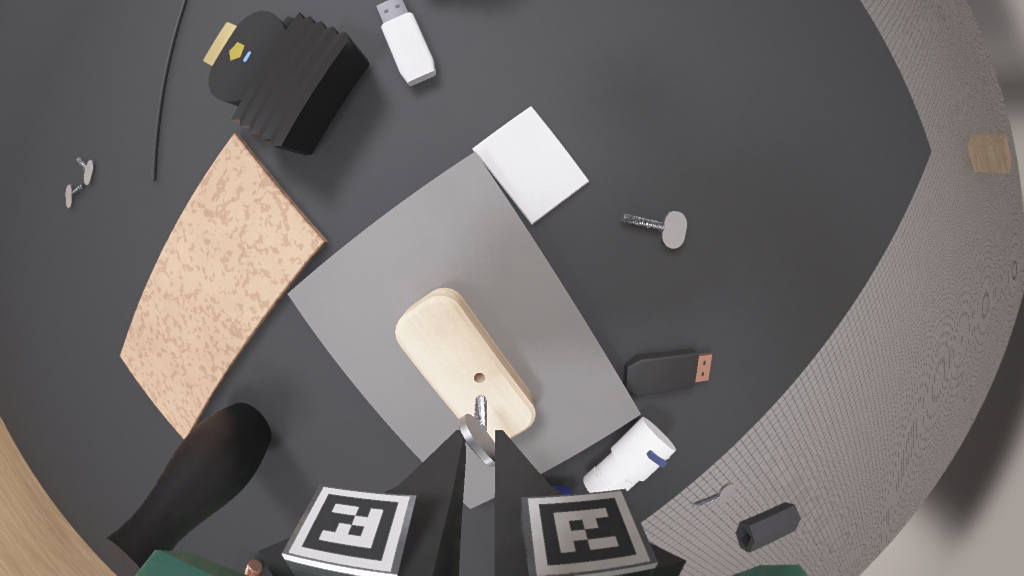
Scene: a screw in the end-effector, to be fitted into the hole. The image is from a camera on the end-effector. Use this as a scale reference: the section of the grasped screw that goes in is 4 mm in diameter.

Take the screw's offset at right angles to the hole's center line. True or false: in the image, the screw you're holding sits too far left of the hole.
False
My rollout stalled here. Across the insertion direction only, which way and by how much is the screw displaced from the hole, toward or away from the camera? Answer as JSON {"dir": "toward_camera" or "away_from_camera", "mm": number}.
{"dir": "away_from_camera", "mm": 1.5}
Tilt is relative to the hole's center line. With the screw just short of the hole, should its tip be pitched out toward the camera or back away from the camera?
Out toward the camera
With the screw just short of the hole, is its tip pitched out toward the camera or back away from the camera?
Back away from the camera
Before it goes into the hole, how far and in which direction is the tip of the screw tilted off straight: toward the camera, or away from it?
2° away from the camera
